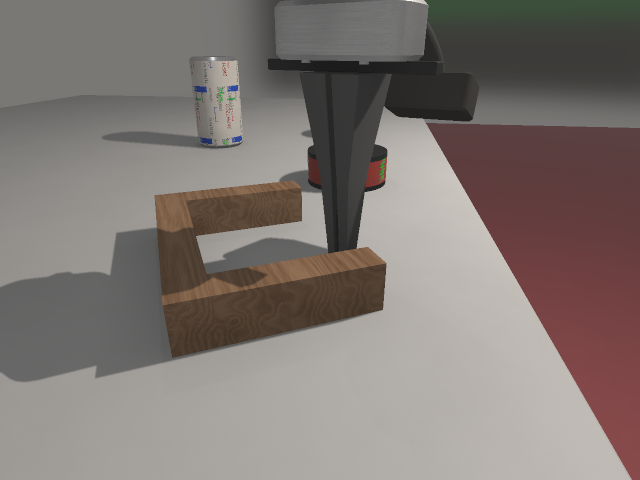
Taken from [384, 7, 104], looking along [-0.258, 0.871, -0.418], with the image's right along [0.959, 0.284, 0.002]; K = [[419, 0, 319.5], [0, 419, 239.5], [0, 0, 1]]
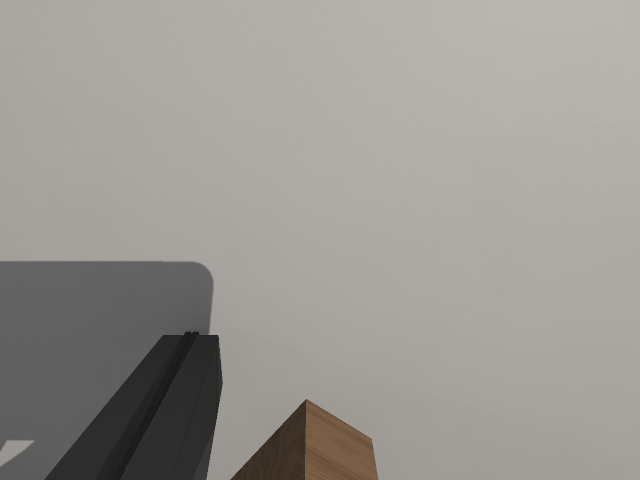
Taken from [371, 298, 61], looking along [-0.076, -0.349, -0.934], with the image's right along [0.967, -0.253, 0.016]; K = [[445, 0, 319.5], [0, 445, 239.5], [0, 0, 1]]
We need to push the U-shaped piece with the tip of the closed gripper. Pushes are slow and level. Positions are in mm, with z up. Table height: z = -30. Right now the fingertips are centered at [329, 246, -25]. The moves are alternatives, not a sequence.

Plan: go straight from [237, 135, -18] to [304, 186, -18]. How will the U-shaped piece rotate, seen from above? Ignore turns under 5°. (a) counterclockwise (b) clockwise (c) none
a

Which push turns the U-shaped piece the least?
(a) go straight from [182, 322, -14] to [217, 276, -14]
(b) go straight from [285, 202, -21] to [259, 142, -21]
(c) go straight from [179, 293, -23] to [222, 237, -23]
(a)

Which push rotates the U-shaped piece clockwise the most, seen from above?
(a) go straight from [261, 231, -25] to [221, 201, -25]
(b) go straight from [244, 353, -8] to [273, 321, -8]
(b)

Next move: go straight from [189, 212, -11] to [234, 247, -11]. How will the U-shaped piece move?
It slides, and turns clockwise by about 20° (seen from above).

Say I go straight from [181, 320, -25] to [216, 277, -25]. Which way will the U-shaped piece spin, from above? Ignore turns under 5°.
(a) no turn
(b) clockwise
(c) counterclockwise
a

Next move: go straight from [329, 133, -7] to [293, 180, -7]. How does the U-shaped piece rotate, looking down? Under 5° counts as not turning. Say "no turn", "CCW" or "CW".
no turn

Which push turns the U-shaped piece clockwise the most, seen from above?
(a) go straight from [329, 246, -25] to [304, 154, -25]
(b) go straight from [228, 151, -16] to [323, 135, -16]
(a)

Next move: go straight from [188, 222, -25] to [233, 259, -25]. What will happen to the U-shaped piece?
It slides, and turns clockwise by about 25° (seen from above).
